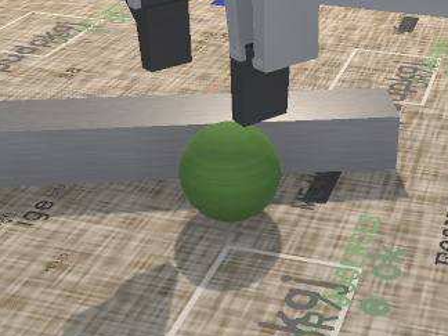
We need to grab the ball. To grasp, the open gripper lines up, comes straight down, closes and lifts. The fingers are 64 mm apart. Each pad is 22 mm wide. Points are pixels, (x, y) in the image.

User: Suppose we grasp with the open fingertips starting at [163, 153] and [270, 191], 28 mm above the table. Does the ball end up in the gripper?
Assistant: Yes.
